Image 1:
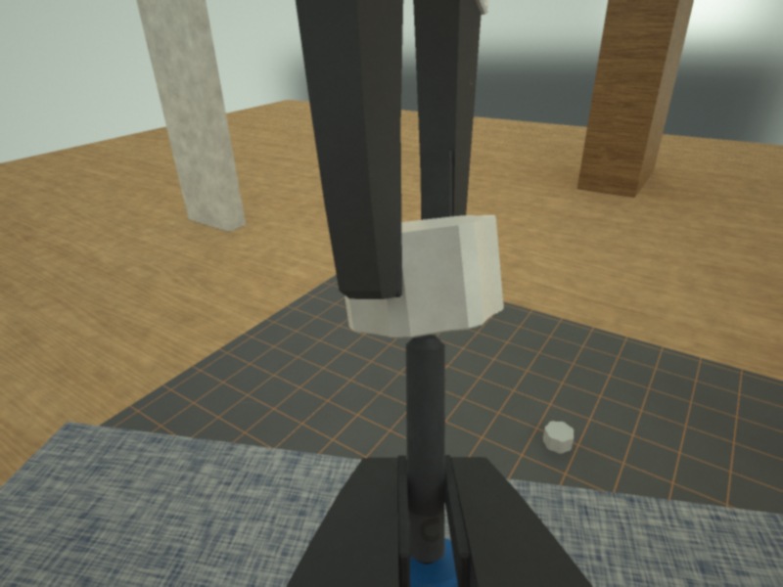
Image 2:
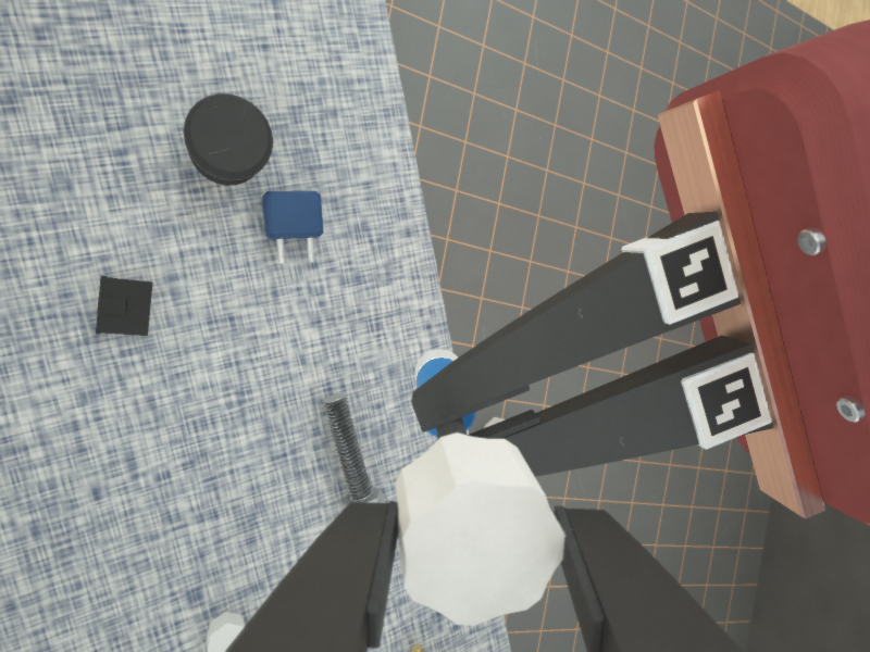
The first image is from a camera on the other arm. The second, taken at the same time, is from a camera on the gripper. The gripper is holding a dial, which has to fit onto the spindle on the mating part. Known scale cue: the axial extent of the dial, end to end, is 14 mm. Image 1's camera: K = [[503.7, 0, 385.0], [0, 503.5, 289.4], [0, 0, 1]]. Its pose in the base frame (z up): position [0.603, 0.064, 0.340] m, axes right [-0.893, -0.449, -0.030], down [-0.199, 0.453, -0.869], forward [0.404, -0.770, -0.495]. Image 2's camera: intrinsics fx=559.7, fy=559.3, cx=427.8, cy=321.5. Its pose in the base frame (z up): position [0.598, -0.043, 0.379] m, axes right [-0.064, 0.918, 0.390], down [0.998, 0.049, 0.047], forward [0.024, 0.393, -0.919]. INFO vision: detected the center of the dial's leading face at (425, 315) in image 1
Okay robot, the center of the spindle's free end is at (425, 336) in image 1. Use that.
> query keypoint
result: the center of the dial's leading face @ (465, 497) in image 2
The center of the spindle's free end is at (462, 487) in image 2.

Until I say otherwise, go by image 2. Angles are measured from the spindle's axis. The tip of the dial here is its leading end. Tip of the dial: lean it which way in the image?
Right
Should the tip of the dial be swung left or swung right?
It should be swung right.
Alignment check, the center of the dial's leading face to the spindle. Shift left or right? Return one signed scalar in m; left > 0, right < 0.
0.000
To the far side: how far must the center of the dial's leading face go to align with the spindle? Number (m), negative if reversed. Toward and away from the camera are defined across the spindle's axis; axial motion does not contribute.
0.000
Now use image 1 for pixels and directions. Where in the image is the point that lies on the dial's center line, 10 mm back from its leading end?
(417, 253)
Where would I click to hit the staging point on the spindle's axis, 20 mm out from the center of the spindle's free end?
(424, 210)
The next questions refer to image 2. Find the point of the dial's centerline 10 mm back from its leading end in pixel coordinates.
(477, 535)
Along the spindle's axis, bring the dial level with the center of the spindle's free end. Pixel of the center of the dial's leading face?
(462, 487)
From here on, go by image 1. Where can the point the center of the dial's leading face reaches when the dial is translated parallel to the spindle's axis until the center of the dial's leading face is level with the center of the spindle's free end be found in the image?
(425, 336)
